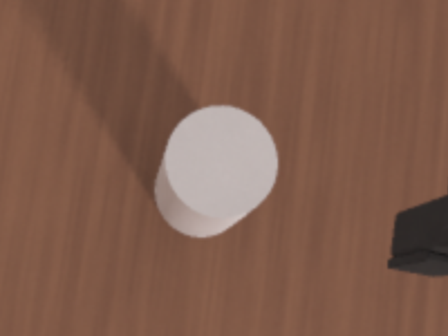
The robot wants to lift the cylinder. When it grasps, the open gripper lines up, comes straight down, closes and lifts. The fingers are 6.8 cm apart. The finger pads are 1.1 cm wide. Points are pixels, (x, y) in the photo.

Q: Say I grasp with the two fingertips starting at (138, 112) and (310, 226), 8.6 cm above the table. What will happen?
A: It's held firmly, and lifts cleanly.
